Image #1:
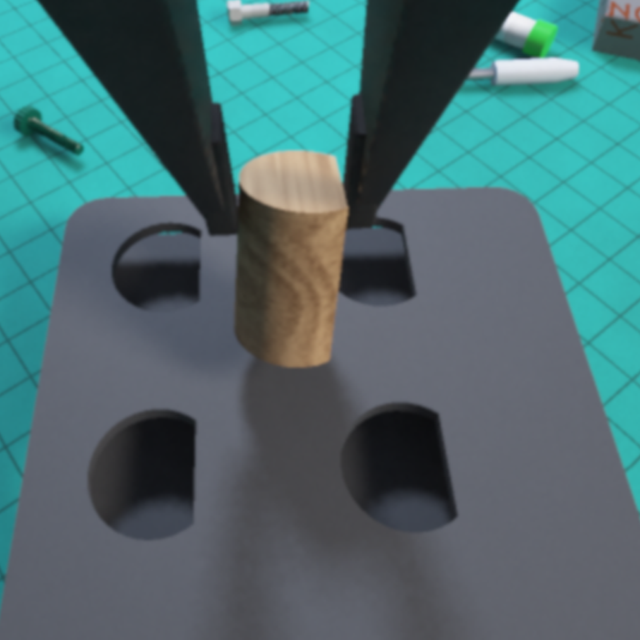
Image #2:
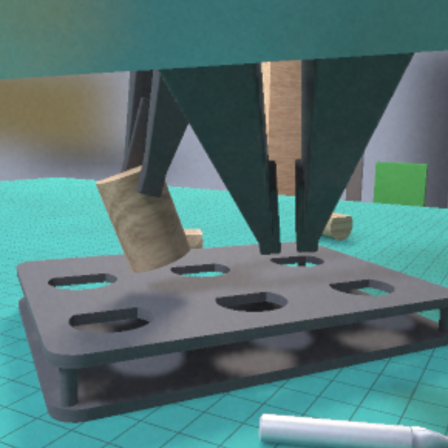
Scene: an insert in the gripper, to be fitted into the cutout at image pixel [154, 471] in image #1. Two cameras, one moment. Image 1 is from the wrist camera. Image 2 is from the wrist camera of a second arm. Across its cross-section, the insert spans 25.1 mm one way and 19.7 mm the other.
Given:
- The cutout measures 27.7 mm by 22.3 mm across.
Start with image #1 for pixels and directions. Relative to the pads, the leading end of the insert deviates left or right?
left

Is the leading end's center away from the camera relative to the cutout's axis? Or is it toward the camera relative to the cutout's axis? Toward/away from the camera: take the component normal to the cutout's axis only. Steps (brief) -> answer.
Image #1: leading end at (291, 328), cutout at (154, 471)
Image #2: leading end at (161, 258), cutout at (251, 300)
Let g be the gap along the axis, d the offset away from image #1's camera, and s the offset to the right in image #1
s ≈ 31.9 mm
In image #1 it looks 18.1 mm out along the axis: 0.38 g + 0.9 d - 0.23 s = 18.1
In image #2 it looks 15.7 mm out along the axis: 0.96 g - 0.16 d + 0.25 s = 15.7
Solving: g = 11.9 mm, d = 23.2 mm
Answer: away

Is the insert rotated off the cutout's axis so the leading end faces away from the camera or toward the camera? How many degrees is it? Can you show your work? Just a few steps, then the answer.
Leading end at (291, 328)
30 mm back along its center line: (301, 208)
If it were straight, that would be at (295, 243)
The difference has a component of 40.7 px away from the camera
At about 4.12 px/mm, that's 40.7 / 4.12 = 9.9 mm
Its rear end leans asin(9.9 / 30) = 19° that way, so its leading end points toward the camera
Answer: toward, 19°
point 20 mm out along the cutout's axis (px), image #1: (141, 430)
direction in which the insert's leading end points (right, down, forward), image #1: [-0.04, 0.86, 0.51]
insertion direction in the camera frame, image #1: [0.02, 0.63, 0.77]
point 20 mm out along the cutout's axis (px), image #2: (253, 248)
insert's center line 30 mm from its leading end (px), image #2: (133, 188)
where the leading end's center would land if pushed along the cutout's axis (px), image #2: (161, 287)
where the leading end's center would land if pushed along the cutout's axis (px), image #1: (290, 355)
